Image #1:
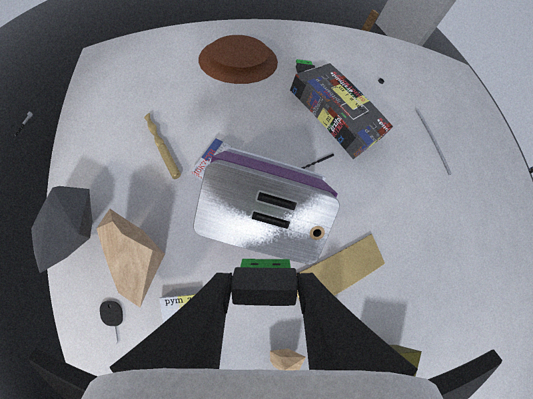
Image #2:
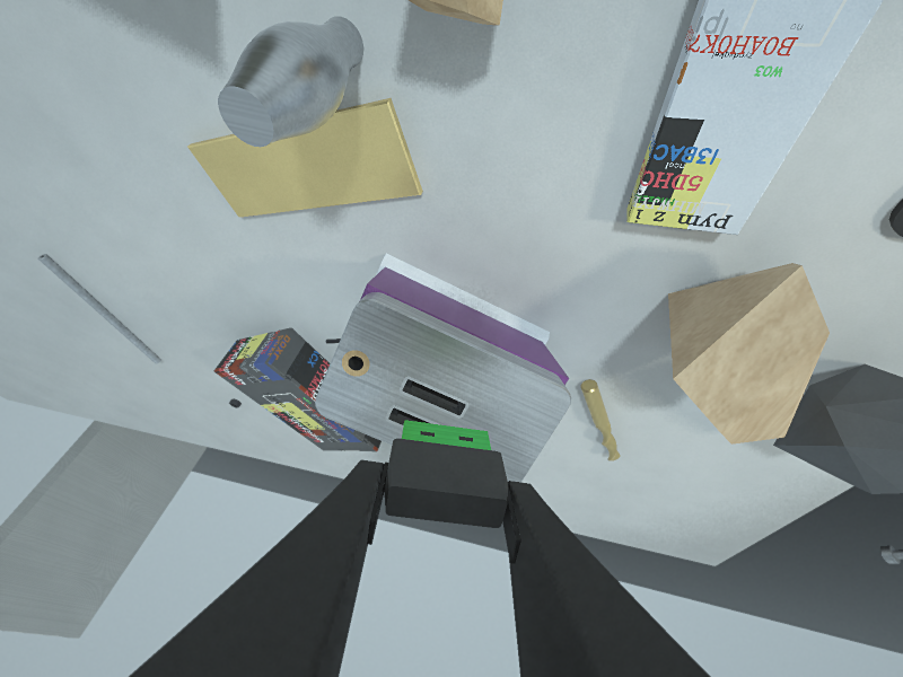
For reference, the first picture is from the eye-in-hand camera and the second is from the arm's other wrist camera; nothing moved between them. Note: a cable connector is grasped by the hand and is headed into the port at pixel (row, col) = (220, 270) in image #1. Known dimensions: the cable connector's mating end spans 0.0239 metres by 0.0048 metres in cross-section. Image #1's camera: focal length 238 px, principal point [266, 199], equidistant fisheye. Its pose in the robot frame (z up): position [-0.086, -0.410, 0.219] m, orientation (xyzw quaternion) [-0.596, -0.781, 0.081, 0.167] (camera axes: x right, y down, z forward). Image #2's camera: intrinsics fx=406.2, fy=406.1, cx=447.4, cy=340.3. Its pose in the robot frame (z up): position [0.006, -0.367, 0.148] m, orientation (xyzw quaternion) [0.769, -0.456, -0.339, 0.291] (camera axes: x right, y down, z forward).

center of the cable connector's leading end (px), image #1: [265, 262]
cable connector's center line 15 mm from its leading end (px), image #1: [265, 278]
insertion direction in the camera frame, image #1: [0.01, -0.28, 0.96]
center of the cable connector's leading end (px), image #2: [445, 432]
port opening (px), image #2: [434, 397]
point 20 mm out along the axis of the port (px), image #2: [432, 424]
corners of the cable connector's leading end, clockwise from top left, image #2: [404, 419], [488, 430], [484, 444], [402, 434]
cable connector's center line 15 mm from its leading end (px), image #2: [445, 465]
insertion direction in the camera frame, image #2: [0.00, -0.31, 0.95]
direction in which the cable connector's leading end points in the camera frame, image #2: [-0.02, -0.34, 0.94]
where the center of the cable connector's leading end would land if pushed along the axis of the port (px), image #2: [445, 378]
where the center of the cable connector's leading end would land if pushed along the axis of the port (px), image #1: [266, 232]
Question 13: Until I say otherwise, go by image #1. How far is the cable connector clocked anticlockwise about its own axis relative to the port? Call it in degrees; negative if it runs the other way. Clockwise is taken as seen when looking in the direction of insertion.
16.6
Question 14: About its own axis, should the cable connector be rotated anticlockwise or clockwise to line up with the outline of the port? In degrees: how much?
16.6° clockwise
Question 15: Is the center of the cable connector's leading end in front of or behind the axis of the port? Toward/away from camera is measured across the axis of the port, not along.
behind
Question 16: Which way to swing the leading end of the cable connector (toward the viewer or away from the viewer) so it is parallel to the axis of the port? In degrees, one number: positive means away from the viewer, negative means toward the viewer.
-2.2
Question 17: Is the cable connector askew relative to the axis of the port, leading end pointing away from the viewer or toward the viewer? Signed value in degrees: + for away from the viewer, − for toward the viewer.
2.2
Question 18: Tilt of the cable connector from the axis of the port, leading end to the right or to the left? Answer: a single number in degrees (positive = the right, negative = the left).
1.0
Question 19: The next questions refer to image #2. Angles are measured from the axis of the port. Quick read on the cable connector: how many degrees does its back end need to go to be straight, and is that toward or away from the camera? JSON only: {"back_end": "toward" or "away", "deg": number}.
{"back_end": "toward", "deg": 2.3}
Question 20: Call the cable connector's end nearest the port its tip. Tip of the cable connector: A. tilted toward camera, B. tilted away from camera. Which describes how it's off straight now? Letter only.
A
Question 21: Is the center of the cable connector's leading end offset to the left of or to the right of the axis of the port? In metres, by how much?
0.004 m right
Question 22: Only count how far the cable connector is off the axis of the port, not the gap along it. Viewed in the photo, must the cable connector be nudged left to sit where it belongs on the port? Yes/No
Yes
